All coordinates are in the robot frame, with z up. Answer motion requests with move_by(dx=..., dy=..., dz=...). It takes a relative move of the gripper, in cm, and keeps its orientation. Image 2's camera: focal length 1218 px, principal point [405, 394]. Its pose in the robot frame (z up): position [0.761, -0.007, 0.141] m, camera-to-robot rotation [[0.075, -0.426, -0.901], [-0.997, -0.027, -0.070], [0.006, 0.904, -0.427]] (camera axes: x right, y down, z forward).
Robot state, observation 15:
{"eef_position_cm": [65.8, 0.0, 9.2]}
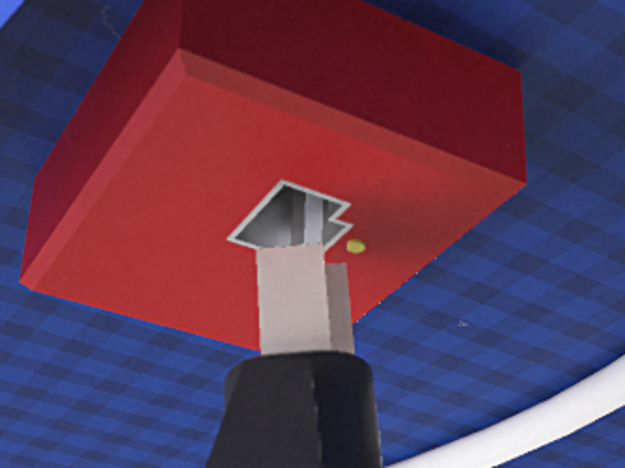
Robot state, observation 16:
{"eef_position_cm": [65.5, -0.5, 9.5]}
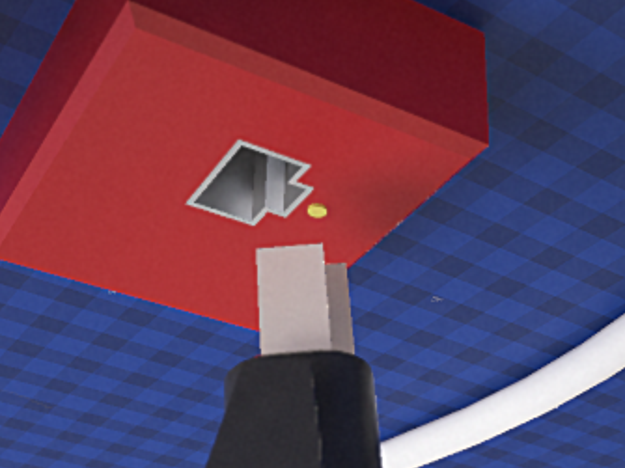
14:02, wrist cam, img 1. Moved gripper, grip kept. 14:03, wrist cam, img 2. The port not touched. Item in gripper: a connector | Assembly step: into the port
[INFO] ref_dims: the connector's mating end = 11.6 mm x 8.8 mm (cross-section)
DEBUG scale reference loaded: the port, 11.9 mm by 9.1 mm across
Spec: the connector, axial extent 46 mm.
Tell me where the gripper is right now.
[65.5, -0.5, 9.5]
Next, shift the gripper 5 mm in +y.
move_by(dx=0.0, dy=0.5, dz=0.0)
